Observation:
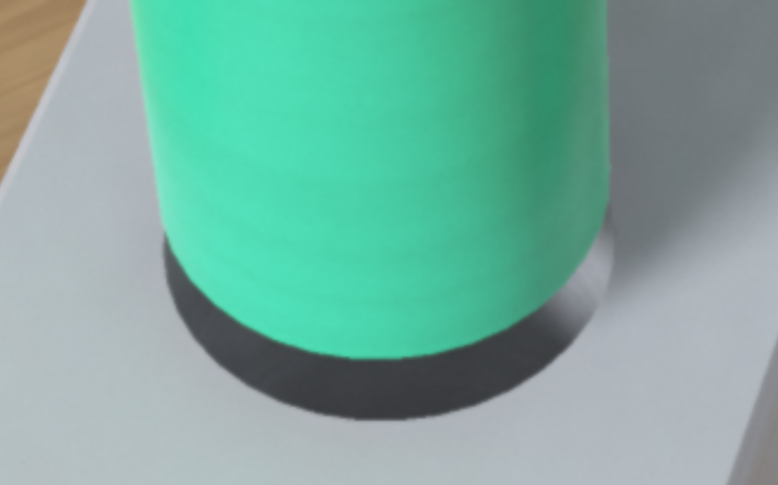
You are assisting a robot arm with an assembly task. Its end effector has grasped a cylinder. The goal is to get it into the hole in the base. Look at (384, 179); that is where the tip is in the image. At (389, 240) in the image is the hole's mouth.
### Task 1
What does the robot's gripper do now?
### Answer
It's lined up and straight, so guide it straight in.
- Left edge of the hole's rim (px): (163, 257)
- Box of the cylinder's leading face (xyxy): [159, 10, 608, 357]
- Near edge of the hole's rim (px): (404, 420)
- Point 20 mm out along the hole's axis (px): (373, 46)
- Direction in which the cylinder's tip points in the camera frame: [-0.03, 0.55, 0.84]
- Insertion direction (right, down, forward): [-0.03, 0.54, 0.84]
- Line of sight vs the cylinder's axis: 40°
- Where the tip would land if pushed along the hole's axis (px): (389, 240)
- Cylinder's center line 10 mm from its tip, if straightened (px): (376, 81)
